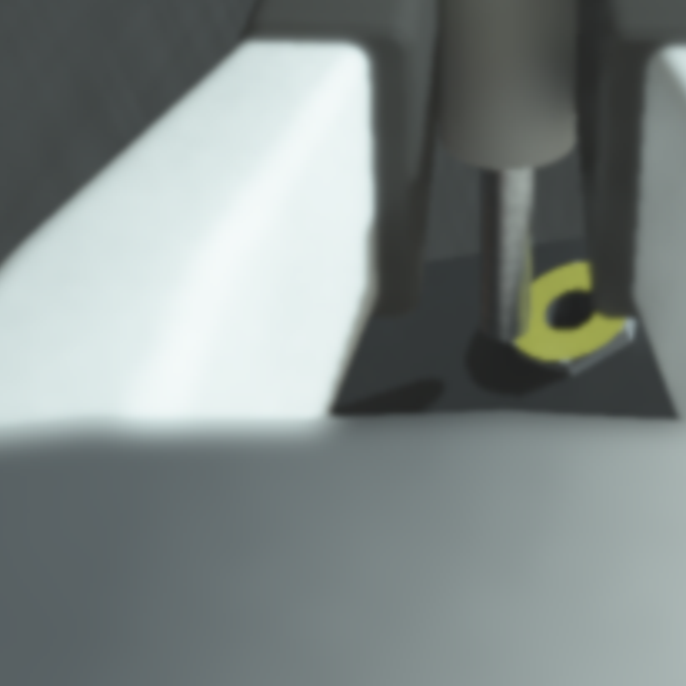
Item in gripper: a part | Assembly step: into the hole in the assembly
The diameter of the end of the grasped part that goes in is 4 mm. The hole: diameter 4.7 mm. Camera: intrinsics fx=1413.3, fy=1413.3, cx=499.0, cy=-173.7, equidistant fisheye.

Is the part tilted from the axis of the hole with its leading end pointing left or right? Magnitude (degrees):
Left, 23 deg
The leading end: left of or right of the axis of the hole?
Left
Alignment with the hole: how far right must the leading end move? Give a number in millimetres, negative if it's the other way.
6
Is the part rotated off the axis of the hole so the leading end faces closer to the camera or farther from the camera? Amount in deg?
Closer, 5 deg
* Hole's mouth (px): (571, 310)
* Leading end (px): (504, 332)
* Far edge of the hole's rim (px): (561, 292)
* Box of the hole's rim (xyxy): [543, 288, 599, 332]
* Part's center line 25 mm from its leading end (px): (508, 51)
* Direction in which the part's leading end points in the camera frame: [-0.01, 0.96, 0.27]
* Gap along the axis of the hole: 2 mm
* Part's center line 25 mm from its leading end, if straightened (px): (384, 104)
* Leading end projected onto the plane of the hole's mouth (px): (511, 344)
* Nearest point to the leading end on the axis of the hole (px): (565, 297)
